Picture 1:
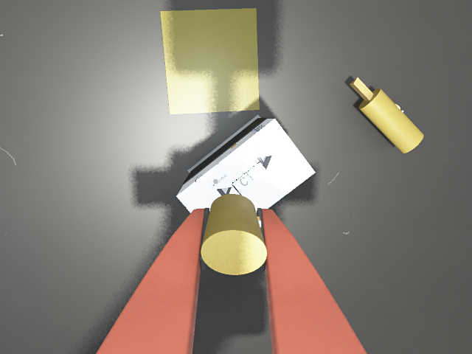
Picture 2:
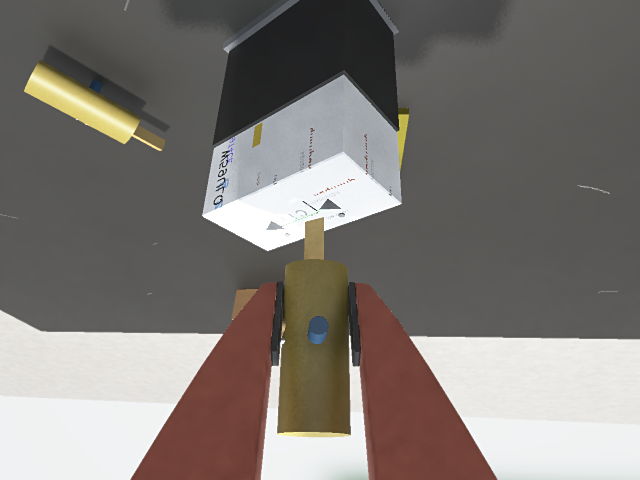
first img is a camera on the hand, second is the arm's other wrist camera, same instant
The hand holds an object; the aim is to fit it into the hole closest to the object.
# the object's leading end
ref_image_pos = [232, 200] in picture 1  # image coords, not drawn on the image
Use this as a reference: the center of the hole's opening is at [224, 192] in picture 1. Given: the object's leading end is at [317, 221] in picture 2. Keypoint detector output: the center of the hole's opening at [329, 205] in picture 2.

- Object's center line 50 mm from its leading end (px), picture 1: [233, 244]
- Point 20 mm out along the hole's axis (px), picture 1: [224, 203]
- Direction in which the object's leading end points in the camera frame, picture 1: [-0.02, -0.17, 0.99]
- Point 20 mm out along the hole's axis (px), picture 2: [327, 268]
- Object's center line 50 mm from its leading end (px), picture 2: [314, 409]
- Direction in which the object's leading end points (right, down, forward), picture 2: [0.01, -0.88, 0.47]
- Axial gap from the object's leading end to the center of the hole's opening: 6.6 mm
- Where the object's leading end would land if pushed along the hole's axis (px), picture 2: [318, 201]
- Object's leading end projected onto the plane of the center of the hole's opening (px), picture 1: [232, 196]
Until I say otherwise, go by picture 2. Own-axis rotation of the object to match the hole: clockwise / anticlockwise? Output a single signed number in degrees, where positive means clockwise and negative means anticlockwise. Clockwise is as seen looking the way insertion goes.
-42
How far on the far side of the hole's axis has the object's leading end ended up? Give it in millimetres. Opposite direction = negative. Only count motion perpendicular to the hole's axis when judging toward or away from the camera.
-1.9
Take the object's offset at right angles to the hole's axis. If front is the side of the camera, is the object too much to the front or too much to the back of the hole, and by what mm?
Too much to the front, 1.9 mm.
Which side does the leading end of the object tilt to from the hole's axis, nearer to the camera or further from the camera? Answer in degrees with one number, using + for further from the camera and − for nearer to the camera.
0
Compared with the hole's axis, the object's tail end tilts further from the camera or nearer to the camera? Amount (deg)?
0°
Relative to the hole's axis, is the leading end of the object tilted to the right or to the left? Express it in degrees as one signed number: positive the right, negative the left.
-1
